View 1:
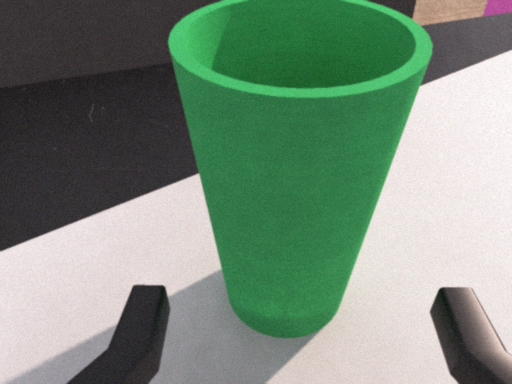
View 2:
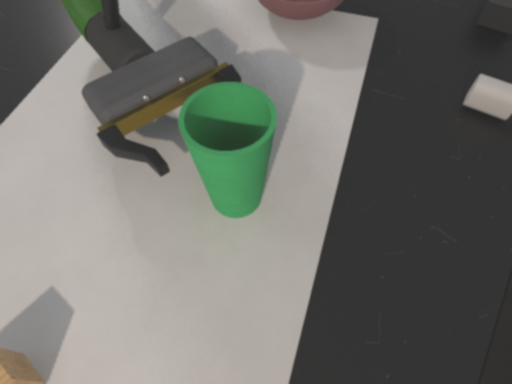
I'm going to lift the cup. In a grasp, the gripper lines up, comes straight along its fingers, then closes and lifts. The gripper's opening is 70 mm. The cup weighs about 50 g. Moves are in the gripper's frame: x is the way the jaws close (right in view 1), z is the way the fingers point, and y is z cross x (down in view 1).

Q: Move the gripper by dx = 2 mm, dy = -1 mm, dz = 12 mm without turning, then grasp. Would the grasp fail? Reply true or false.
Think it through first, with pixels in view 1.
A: Open fingertips: (181, 262) and (430, 264)
Their height above the table: 38 mm
Way in: clear.
The fingers overlap it by 4 mm from their tips.
They meet a corner or a slope.
That's too steep for friction to hold.
Answer: true
